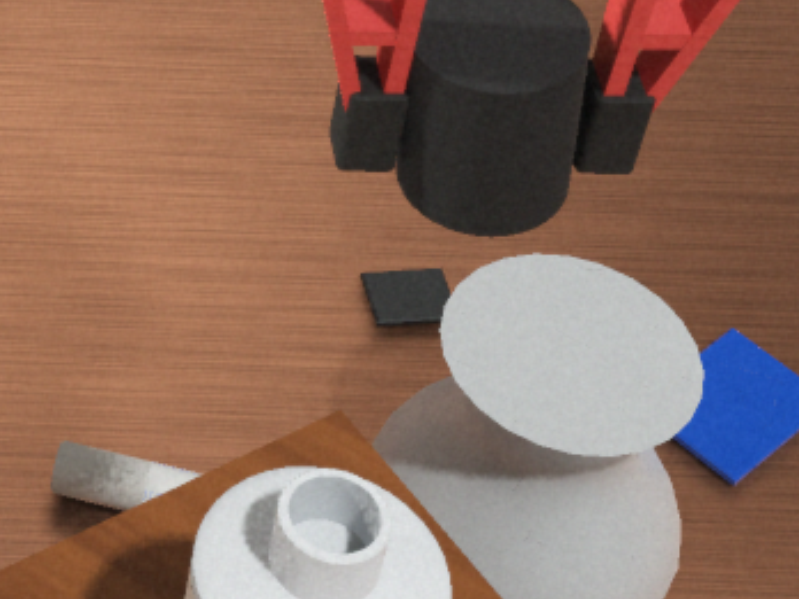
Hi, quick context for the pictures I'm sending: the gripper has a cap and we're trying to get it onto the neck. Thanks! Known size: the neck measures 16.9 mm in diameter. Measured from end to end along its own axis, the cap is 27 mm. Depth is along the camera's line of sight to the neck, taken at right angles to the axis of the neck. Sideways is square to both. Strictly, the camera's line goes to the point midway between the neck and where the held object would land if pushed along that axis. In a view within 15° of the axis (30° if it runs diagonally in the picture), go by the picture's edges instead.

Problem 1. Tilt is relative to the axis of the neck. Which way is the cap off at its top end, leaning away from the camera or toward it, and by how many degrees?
Toward the camera, 2°
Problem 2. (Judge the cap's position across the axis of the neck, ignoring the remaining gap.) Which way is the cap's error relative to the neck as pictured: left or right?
Right
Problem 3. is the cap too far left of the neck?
no
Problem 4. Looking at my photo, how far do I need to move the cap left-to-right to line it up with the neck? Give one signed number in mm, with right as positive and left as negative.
-8.3 mm
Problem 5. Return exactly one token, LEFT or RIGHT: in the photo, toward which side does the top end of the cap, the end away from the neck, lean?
LEFT
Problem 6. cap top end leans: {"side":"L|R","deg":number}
{"side":"L","deg":6}
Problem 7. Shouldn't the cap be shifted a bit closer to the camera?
Yes
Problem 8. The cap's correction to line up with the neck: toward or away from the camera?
Toward
